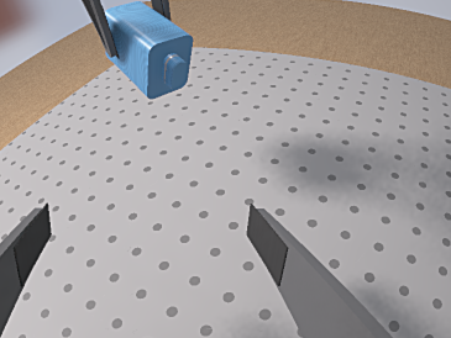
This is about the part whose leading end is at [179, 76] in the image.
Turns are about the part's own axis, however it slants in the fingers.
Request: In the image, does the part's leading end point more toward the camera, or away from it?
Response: Toward
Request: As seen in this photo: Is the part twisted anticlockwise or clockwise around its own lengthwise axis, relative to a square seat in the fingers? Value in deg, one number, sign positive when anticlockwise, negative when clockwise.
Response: -13
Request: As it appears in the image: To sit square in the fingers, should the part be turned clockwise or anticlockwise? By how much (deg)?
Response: Anticlockwise, 13 deg
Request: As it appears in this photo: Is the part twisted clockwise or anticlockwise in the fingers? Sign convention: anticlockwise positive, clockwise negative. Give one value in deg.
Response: -13
